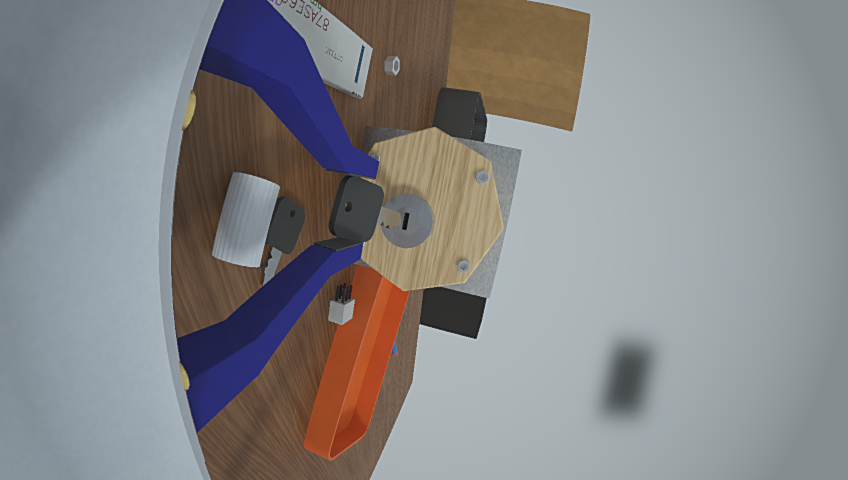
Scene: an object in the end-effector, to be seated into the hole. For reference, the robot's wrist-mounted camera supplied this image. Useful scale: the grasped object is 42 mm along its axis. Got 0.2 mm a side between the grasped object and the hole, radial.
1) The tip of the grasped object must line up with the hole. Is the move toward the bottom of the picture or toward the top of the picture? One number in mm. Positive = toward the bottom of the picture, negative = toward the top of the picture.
0.1
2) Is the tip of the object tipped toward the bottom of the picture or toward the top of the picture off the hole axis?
down
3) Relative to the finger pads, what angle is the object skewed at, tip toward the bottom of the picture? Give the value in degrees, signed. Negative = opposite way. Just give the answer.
9
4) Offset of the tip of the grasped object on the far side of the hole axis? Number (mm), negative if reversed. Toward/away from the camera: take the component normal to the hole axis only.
0.1
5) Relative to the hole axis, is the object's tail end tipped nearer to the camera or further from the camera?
further
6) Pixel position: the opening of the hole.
(405, 221)
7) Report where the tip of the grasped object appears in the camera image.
(399, 222)
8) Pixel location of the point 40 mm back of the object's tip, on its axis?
(339, 204)
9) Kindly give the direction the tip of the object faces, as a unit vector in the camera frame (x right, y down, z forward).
[0.47, 0.12, 0.87]
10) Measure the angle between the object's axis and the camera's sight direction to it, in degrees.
35 degrees
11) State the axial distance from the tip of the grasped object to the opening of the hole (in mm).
10.2 mm
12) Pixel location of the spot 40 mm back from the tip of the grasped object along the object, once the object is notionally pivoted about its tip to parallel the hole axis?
(363, 228)
